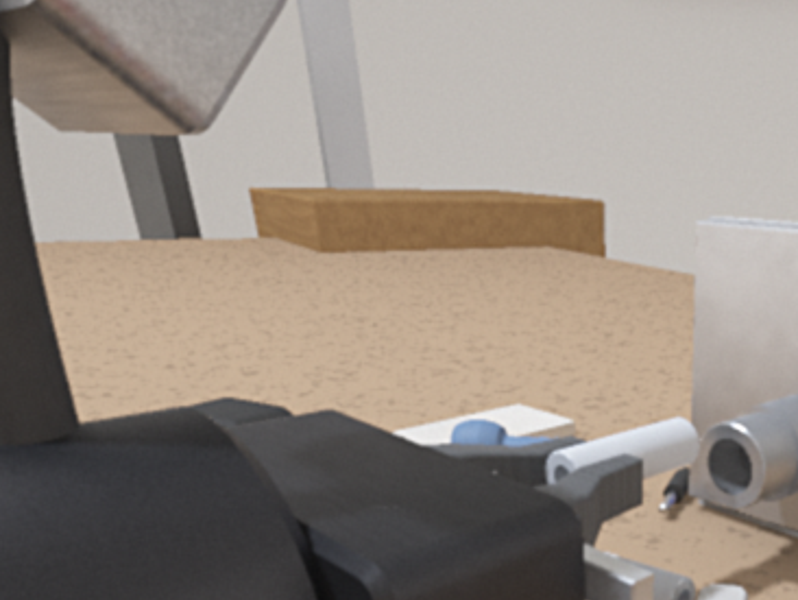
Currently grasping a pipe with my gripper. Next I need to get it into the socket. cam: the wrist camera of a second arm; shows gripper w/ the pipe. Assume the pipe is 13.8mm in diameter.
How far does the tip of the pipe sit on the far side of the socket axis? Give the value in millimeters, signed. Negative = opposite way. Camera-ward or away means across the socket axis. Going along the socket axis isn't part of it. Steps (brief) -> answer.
Tip at (681,441), socket at (729,466)
Gap along the axis ≈ 9.8 mm
Pushed straight in, it lands at (703,435)
Its miss has a component of 15.6 px farther from the camera
Scale that way ≈ 2.5 px/mm
Offset = 15.6 / 2.5 = 6.2 mm
=> 6.2
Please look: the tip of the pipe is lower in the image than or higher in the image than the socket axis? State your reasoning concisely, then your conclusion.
Tip at (681,441), socket at (729,466)
Gap along the axis ≈ 9.8 mm
Pushed straight in, it lands at (703,435)
Its miss has a component of 38.5 px up in the image
Scale that way ≈ 3.39 px/mm
Offset = 38.5 / 3.39 = 11.4 mm
=> higher
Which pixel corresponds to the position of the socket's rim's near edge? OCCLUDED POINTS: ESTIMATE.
(750,460)
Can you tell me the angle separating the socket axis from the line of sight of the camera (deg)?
41°
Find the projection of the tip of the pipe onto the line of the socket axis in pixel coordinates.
(708,474)
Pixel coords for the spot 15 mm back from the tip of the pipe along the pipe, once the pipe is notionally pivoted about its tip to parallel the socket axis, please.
(645,452)
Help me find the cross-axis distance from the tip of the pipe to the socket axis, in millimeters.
12.9 mm
